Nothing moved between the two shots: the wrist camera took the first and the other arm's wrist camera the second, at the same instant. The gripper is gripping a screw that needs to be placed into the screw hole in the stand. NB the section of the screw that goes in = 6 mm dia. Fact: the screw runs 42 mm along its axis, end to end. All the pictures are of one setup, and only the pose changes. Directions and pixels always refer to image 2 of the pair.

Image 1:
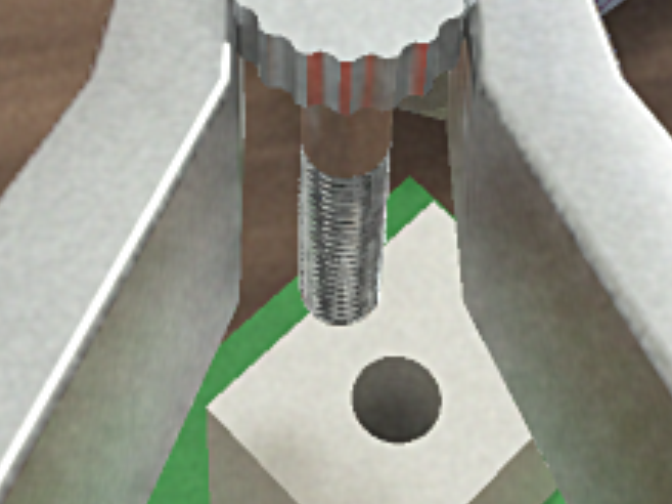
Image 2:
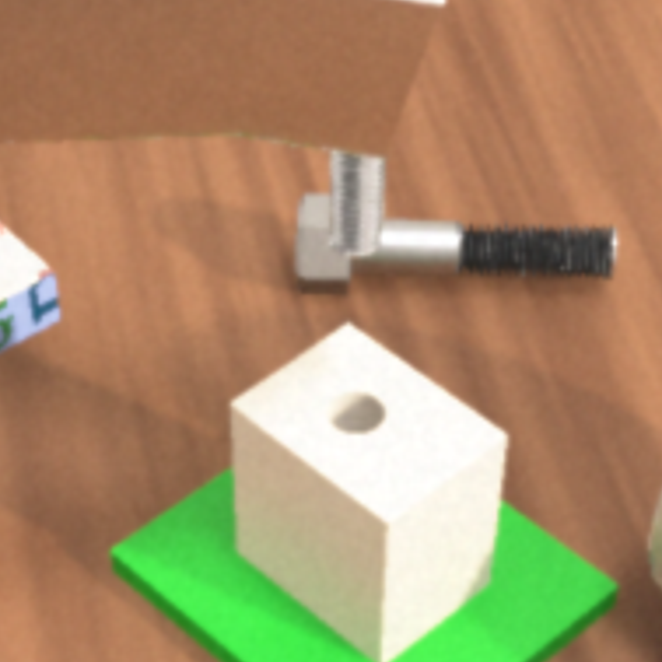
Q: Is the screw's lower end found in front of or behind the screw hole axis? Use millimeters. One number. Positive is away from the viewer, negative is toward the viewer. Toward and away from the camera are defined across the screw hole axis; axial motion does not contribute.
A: 5.4

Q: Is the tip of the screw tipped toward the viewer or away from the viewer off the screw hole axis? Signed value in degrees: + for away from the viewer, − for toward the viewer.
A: -1
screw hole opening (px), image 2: (356, 412)
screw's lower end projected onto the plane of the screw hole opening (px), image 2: (351, 381)
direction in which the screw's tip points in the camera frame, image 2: [-0.01, 0.58, 0.81]
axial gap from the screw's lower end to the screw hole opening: 21.0 mm

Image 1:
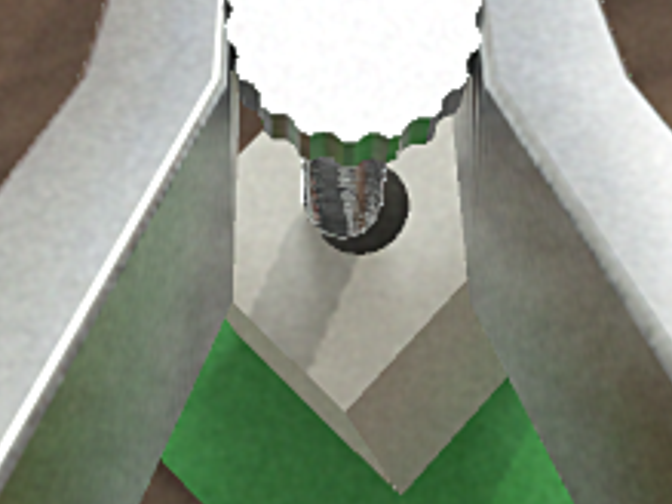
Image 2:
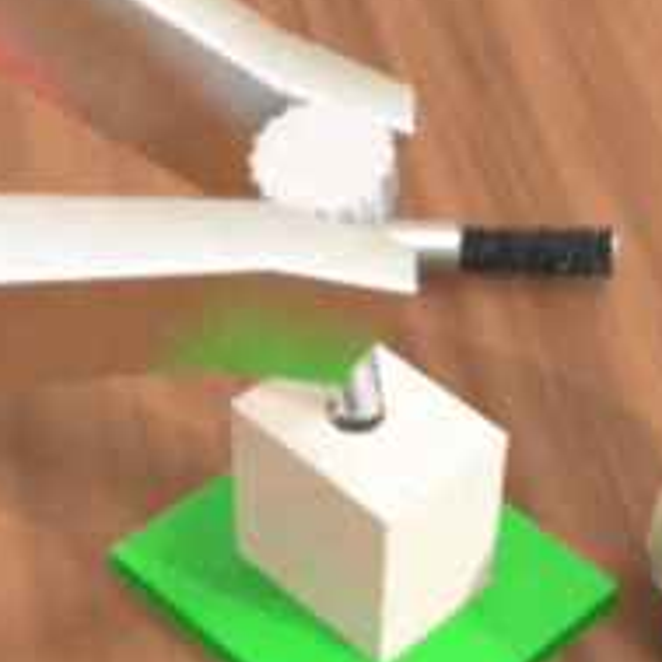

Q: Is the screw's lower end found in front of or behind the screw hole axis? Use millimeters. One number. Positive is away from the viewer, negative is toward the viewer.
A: 1.3

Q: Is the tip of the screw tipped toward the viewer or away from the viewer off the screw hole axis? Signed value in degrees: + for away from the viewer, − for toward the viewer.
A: 11
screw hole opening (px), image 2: (356, 412)
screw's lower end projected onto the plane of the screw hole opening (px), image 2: (359, 404)
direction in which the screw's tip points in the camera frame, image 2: [0.12, 0.40, 0.91]
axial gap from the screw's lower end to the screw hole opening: 0.7 mm

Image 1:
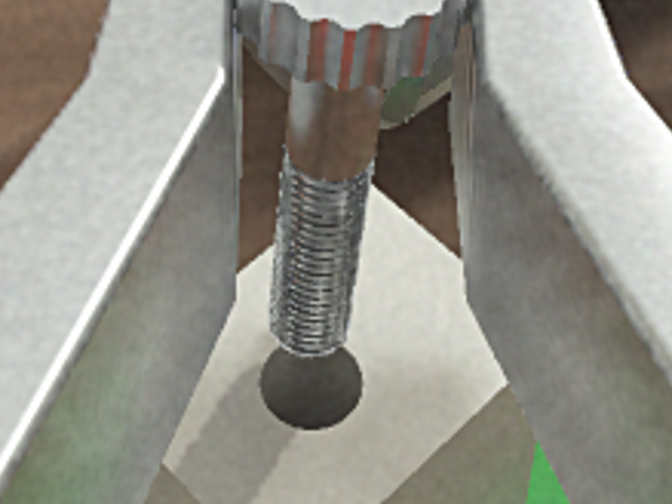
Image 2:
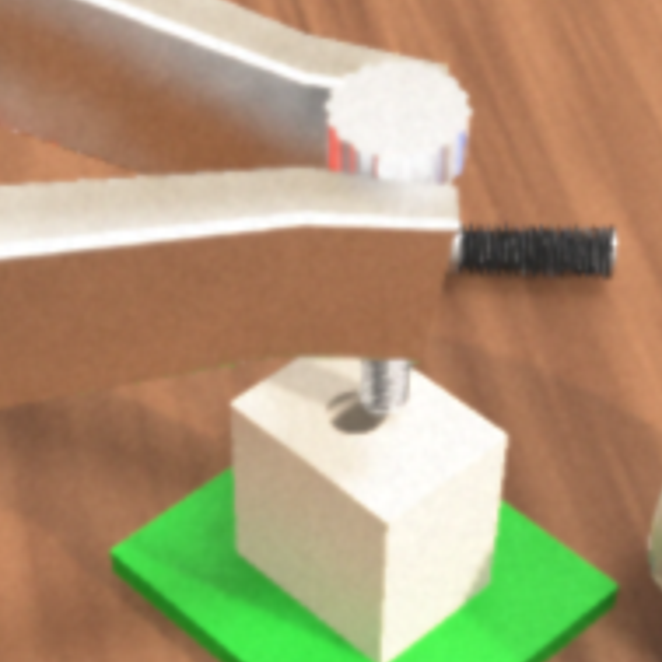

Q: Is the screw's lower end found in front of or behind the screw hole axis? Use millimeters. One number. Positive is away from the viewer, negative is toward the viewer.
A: 0.3

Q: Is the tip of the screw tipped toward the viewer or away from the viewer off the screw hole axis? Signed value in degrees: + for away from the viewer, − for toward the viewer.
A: 3
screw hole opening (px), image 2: (356, 412)
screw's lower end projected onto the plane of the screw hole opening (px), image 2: (384, 411)
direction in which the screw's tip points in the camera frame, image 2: [0.01, 0.51, 0.86]
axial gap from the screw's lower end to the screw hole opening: 2.3 mm

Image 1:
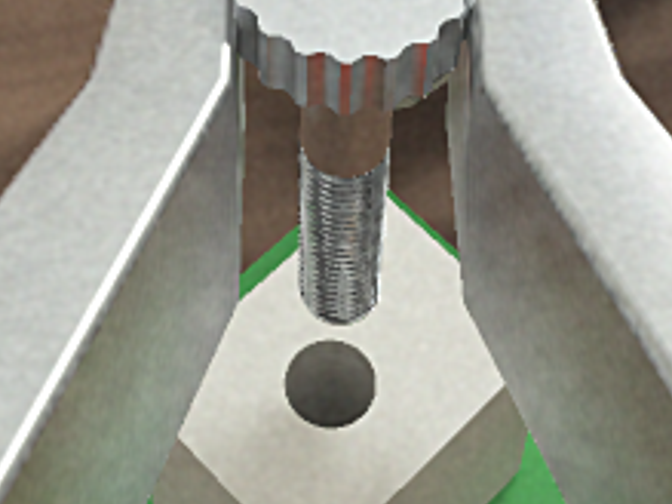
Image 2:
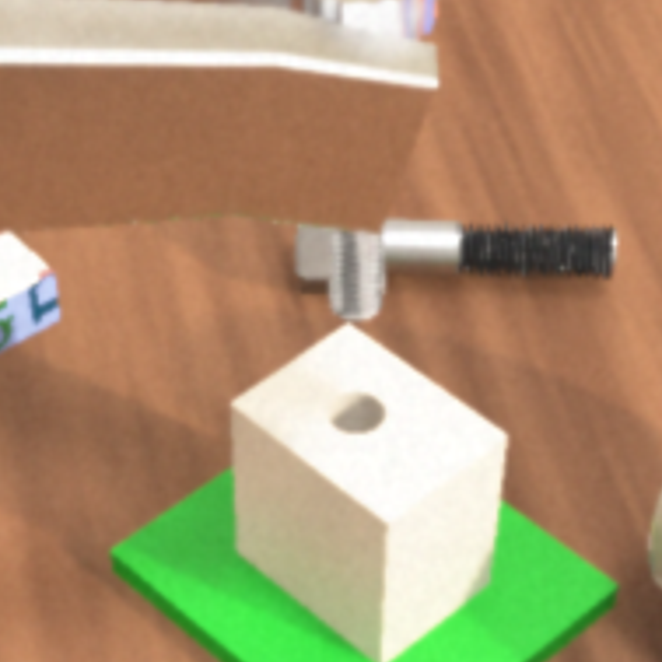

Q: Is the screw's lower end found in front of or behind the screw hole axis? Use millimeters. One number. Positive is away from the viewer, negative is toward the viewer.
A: -0.4

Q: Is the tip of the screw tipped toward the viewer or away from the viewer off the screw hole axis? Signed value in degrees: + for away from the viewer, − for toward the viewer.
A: 0
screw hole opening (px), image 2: (356, 412)
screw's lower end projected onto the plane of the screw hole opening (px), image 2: (353, 415)
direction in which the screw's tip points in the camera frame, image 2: [0.01, 0.56, 0.83]
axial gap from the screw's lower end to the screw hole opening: 17.1 mm

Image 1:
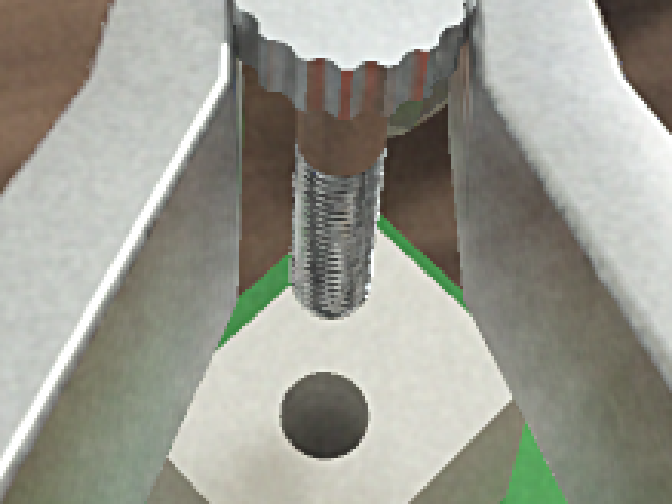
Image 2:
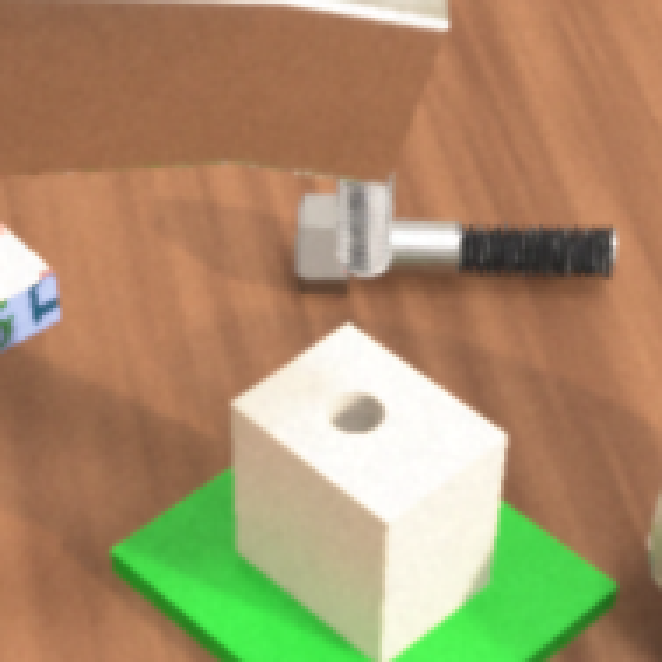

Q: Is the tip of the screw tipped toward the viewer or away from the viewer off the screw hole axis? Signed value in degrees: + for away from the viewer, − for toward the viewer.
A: 1
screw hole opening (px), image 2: (356, 412)
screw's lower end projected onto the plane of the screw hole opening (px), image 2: (360, 412)
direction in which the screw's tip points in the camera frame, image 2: [0.02, 0.55, 0.83]
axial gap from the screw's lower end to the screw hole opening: 23.0 mm
